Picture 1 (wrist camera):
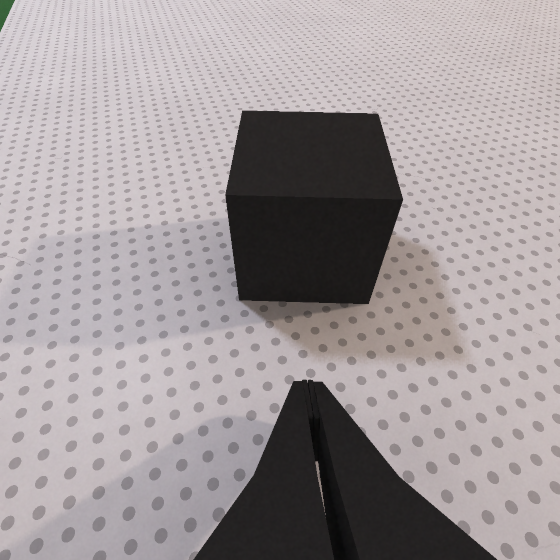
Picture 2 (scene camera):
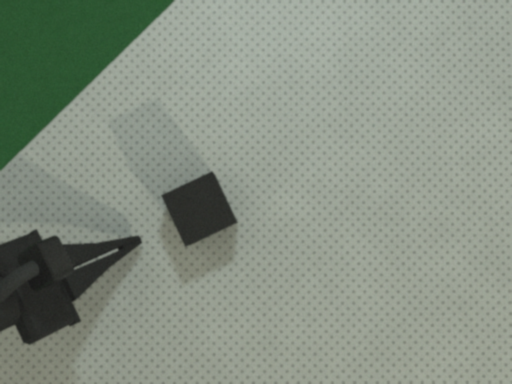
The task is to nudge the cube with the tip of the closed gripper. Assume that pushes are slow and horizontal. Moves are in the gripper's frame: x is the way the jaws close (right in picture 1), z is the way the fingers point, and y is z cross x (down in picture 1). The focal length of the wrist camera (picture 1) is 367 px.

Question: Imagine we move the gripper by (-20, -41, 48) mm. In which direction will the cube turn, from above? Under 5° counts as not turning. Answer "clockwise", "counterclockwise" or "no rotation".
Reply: clockwise

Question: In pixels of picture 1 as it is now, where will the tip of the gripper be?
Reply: (257, 262)

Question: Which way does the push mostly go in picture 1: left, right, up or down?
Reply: up

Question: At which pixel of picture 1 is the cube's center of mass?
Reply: (306, 209)
